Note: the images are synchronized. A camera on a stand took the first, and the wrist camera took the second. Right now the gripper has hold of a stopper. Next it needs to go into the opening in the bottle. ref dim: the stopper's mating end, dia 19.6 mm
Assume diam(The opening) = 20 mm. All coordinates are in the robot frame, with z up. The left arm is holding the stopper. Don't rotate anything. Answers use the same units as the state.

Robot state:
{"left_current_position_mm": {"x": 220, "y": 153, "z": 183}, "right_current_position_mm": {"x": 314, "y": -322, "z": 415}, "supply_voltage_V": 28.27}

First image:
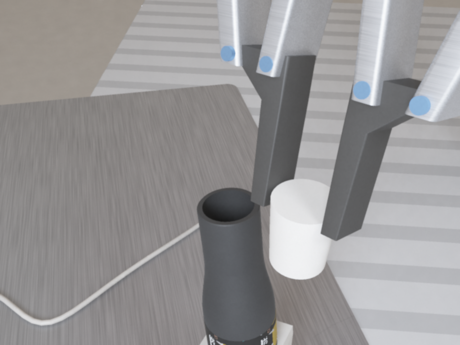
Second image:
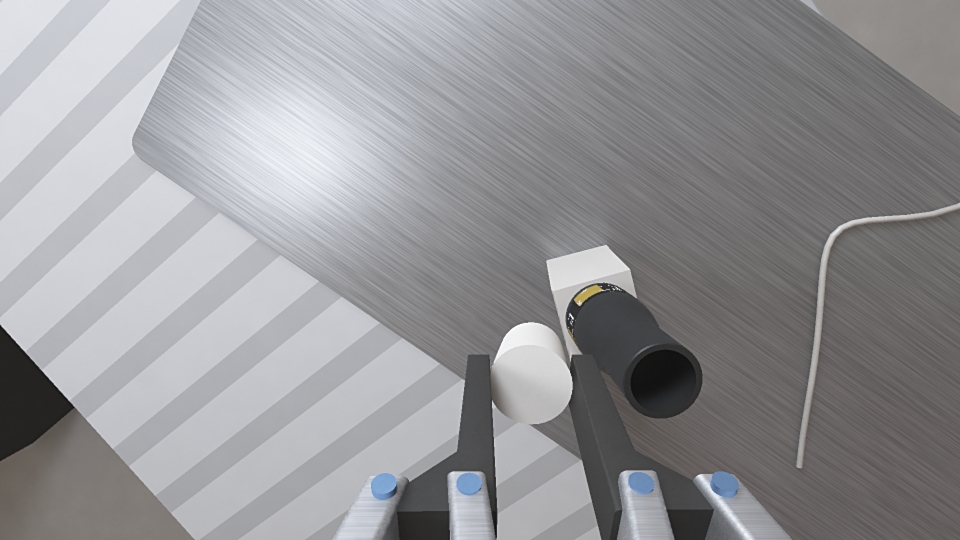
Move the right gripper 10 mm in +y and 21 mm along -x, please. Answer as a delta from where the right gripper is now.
{"x": -21, "y": 10, "z": 0}
